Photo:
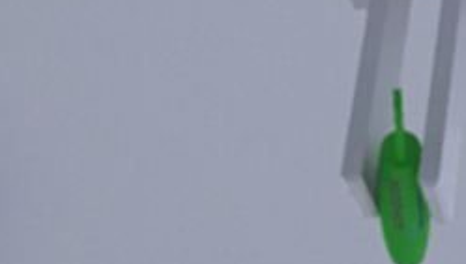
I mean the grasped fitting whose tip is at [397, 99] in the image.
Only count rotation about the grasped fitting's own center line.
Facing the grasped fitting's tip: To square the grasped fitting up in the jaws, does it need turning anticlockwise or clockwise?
clockwise
